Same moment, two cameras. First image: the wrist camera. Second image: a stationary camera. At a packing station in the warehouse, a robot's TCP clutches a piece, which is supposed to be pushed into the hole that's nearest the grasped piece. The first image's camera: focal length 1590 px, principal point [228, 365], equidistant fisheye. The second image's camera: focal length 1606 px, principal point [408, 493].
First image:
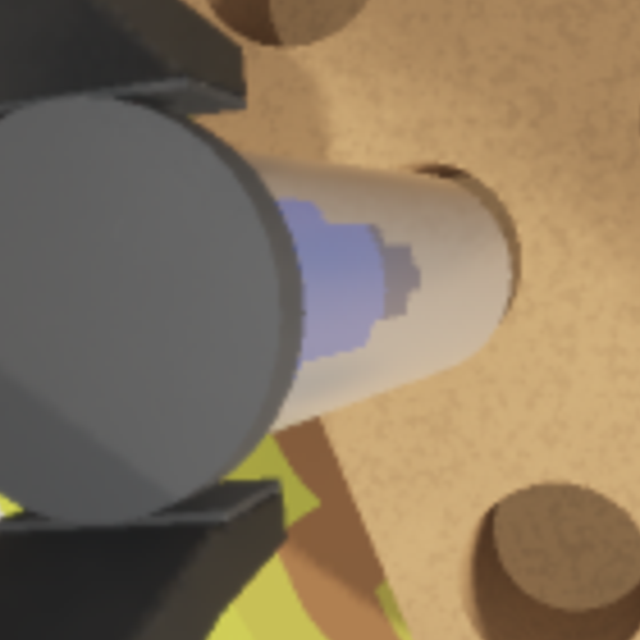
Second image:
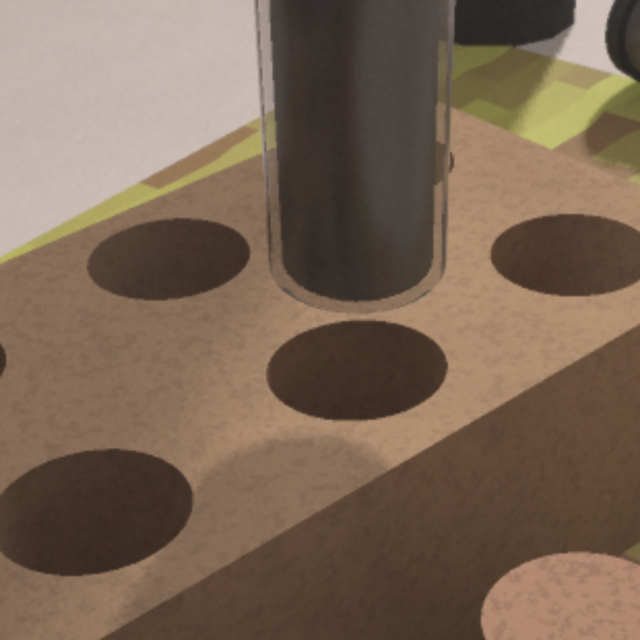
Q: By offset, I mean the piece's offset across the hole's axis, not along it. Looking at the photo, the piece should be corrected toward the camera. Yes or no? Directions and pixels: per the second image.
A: Yes
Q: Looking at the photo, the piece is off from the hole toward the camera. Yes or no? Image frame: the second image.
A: No
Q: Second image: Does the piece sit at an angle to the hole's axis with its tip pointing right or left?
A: Left
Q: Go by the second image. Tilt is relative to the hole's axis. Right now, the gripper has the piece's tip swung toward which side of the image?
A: Left
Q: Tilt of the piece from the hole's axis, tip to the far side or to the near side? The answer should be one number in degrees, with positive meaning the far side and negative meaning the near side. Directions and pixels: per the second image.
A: 5
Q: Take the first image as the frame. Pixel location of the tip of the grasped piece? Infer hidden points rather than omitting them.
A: [413, 273]
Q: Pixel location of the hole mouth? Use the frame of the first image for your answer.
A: [423, 261]
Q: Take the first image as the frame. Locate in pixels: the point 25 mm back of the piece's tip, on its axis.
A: [363, 279]
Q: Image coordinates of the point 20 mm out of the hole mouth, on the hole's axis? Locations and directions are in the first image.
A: [400, 261]
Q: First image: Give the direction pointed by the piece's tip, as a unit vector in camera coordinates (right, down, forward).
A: [0.36, -0.08, 0.93]
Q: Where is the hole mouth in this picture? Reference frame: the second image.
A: [356, 368]
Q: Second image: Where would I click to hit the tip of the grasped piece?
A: [357, 266]
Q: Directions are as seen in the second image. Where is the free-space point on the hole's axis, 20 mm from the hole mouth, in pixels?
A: [350, 262]
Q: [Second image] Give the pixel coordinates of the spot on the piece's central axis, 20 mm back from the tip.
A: [356, 156]
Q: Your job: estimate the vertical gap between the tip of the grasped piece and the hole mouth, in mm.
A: 18
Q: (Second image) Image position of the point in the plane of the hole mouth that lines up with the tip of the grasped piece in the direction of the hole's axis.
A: [363, 361]
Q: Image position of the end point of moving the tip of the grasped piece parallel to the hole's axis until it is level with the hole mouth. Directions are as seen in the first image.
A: [433, 272]
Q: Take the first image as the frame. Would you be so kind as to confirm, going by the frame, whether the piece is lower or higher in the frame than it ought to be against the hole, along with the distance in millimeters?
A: Lower, 2 mm
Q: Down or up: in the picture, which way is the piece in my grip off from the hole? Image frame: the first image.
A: down
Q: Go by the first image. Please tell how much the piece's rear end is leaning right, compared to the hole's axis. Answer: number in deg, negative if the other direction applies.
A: -5
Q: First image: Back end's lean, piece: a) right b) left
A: b
